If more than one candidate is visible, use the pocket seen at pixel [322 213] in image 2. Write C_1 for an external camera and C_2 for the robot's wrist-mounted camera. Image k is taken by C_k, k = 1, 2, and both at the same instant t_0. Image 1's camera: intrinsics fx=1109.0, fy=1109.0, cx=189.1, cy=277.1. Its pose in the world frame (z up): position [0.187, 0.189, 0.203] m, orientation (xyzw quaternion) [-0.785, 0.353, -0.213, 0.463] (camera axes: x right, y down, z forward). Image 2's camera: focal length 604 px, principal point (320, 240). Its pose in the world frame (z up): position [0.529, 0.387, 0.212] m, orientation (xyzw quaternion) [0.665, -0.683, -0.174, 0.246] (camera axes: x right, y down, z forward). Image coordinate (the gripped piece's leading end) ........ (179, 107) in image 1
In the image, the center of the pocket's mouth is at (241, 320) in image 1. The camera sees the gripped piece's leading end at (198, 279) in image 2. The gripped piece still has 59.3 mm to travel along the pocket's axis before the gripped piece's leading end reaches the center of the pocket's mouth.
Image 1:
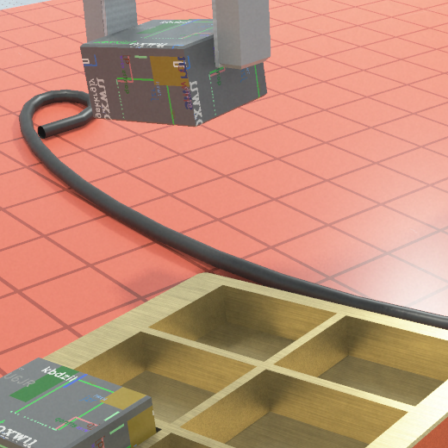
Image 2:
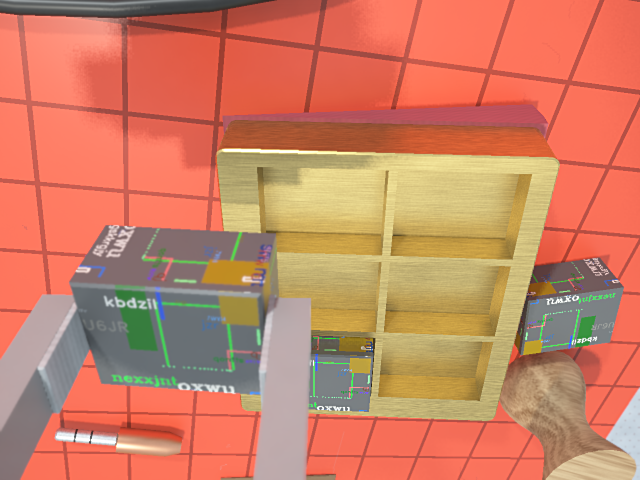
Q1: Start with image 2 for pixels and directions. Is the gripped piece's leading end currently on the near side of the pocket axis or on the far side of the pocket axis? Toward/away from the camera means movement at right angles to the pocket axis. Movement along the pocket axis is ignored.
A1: near side
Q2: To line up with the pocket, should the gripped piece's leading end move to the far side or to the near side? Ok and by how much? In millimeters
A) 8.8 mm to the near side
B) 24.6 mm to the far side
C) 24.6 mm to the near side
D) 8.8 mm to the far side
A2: D
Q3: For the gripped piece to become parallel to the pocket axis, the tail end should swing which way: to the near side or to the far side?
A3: near side
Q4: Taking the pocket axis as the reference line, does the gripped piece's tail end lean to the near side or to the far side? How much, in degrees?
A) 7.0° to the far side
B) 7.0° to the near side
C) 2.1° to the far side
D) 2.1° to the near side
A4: C
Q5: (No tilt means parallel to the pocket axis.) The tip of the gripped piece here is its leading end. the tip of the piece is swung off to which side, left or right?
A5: right
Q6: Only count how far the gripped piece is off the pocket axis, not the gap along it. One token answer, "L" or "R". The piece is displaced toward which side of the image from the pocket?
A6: L
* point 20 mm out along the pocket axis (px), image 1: (235, 259)
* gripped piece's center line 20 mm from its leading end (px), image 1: (169, 43)
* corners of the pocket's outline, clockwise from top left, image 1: (147, 327), (222, 284), (337, 313), (264, 361)
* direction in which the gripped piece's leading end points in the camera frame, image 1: [0.15, 0.91, 0.38]
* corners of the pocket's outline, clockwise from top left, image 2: (256, 166), (388, 170), (382, 255), (261, 251)
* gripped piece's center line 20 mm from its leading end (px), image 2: (177, 333)
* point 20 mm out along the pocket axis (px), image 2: (319, 245)
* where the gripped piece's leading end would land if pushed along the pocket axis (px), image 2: (235, 172)
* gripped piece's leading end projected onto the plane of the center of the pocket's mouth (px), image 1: (199, 283)
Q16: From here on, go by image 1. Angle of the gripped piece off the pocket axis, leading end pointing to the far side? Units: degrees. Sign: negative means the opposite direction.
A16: -0.1
